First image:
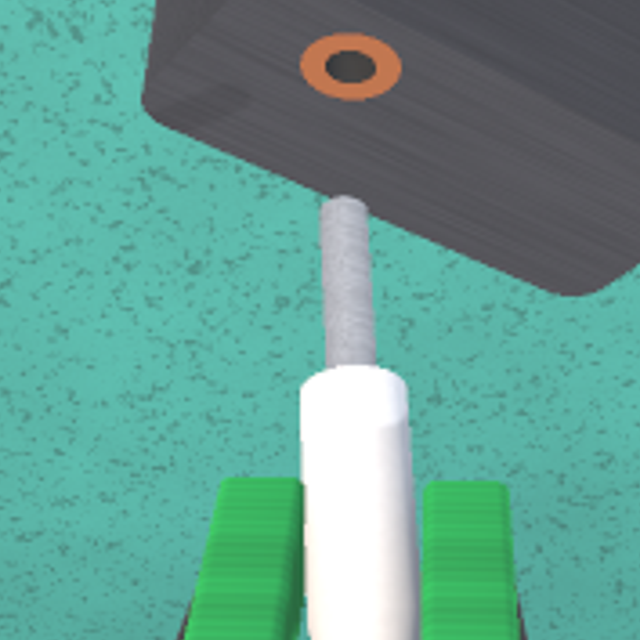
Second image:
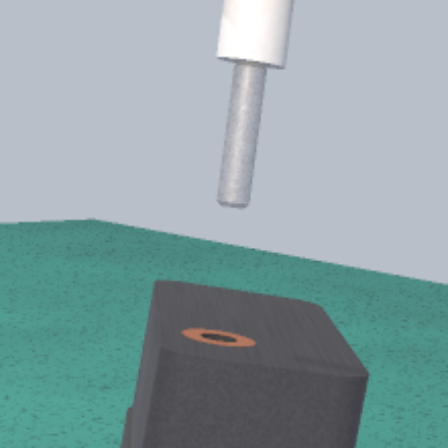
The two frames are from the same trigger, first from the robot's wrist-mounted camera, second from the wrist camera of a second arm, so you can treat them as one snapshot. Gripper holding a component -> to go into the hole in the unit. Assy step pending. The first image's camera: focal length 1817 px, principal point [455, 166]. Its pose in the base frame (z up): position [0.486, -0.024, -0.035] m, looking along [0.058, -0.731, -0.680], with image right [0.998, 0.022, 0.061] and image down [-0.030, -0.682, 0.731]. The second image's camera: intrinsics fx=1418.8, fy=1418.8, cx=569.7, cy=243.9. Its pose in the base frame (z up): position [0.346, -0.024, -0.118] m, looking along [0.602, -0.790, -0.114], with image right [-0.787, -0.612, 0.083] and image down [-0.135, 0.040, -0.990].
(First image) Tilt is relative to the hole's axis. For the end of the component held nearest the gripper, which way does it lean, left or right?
right
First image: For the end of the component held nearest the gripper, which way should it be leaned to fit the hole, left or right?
left
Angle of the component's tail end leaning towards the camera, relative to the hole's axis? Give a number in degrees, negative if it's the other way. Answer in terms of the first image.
-1
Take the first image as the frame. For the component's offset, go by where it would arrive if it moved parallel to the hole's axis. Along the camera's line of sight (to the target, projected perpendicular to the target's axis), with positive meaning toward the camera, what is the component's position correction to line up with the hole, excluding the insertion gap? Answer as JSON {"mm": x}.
{"mm": -1.5}
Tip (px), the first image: [342, 205]
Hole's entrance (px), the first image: [350, 66]
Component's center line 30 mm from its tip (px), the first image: [360, 534]
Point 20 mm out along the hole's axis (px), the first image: [340, 248]
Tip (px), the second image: [232, 207]
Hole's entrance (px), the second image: [218, 337]
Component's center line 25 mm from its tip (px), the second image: [258, 6]
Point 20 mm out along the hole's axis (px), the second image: [247, 181]
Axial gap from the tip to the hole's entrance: 16.6 mm
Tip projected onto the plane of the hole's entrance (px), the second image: [209, 337]
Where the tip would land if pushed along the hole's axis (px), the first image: [351, 56]
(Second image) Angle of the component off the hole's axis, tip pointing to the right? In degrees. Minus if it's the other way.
3
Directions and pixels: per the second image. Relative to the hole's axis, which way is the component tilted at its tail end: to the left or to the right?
Left
